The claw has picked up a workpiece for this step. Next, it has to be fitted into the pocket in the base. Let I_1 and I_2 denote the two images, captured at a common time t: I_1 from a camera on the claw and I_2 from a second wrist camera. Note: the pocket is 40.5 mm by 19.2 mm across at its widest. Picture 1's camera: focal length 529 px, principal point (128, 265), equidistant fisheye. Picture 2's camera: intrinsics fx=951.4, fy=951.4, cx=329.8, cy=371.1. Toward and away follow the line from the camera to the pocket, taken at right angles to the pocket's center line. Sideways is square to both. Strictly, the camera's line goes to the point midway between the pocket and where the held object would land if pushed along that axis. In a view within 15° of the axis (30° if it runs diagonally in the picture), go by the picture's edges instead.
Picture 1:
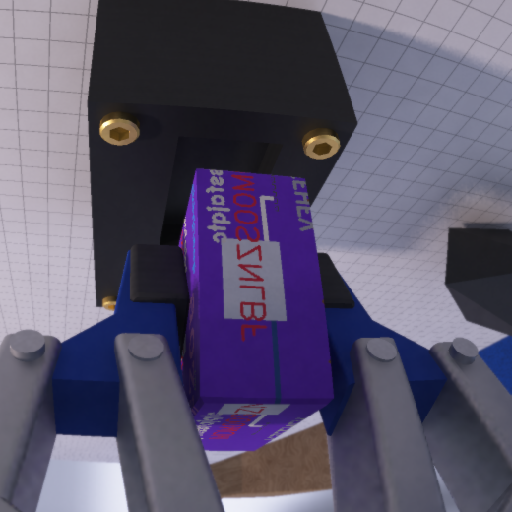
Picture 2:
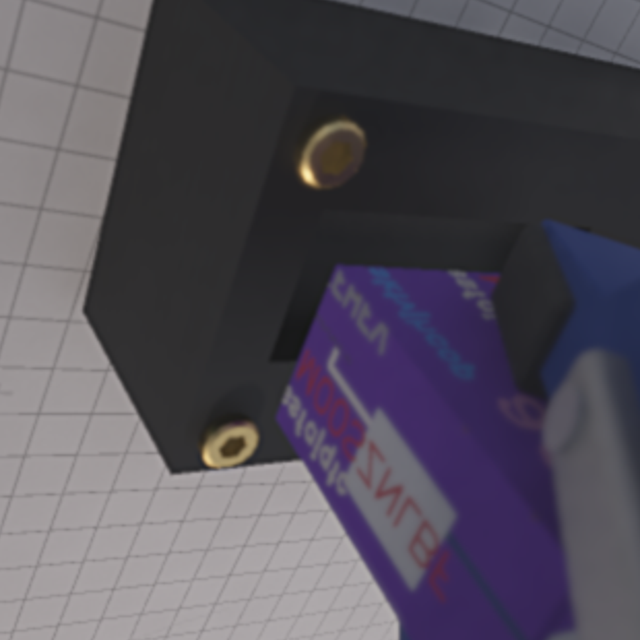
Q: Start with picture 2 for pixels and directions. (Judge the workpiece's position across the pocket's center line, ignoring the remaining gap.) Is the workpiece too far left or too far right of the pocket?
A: left

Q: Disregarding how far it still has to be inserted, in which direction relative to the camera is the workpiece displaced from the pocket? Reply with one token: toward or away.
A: toward

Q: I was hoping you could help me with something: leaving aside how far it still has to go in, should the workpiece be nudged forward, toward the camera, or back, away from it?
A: back

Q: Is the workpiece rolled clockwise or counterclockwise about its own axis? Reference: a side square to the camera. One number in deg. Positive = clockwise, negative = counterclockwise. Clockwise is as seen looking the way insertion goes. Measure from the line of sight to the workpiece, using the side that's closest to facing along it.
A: -34.9
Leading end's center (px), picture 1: (227, 235)
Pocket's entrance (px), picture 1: (213, 202)
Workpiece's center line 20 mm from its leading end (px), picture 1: (232, 334)
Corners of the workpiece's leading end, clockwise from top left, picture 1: (199, 168), (299, 177), (247, 283), (173, 279)
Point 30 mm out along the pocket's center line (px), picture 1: (220, 338)
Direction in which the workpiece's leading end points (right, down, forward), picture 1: [0.05, -0.87, 0.48]
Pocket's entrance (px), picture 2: (439, 291)
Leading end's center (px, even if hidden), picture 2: (460, 341)
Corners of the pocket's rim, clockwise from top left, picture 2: (323, 209), (591, 228), (525, 352), (267, 362)
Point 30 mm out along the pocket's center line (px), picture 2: (607, 462)
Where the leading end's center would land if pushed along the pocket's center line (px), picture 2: (403, 282)
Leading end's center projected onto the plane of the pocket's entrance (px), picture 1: (224, 186)

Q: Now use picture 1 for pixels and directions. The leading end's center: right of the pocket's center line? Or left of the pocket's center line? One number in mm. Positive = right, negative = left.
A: 2.5
